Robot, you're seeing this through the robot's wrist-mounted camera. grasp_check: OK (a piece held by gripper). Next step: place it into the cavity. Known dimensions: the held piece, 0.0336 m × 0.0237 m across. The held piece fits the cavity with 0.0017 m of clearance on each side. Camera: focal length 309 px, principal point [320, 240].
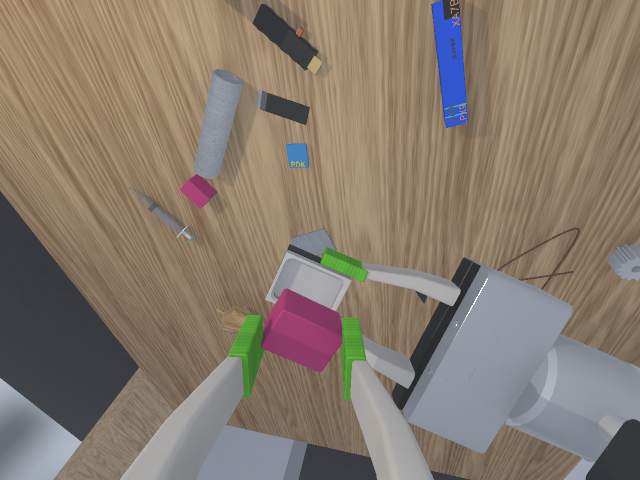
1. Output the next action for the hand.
Swing the piece's back end 3 degrees left and 7 degrees closer to the camera, pivoting on its leading end. Roll it 5 degrees counterclockwise, as seen from its back end. Move the piece 2.0 mm right and 5.7 mm closer to the camera. Then slide it straight in.
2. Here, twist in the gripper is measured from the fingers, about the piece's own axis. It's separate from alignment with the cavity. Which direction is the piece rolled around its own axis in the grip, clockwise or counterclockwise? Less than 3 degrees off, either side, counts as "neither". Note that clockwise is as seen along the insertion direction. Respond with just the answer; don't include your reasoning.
Clockwise
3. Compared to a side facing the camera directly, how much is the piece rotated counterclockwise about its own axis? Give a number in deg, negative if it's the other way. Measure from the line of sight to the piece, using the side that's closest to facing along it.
-29
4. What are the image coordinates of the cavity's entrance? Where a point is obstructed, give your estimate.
[308, 290]
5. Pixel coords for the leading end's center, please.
[302, 317]
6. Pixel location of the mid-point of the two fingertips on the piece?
[302, 335]
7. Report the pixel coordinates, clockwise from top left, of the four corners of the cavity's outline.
[289, 259], [344, 283], [326, 320], [271, 297]
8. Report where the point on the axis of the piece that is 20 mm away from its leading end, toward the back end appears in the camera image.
[302, 340]
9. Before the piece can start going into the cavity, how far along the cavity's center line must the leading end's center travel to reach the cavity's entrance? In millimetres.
24.9 mm
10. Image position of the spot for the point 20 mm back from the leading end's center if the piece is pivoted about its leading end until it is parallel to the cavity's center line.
[300, 336]
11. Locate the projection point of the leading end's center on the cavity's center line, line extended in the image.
[307, 307]
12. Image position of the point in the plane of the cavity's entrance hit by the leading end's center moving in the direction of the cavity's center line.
[304, 298]
